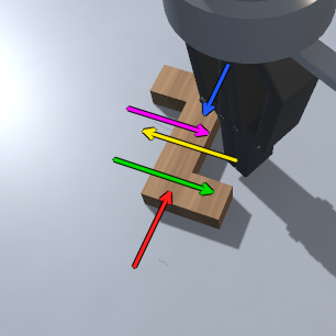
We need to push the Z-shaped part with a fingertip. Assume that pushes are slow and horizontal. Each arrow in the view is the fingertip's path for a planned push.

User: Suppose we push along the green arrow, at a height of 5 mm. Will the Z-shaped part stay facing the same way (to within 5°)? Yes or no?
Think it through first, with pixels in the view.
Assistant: The push goes from [114, 159] to [211, 191].
In the view, it goes mostly right.
The center of mass is at [190, 142].
The push's line passes below the center of mass.
Pushing right, below the center of mass, turns it counterclockwise.
Answer: No
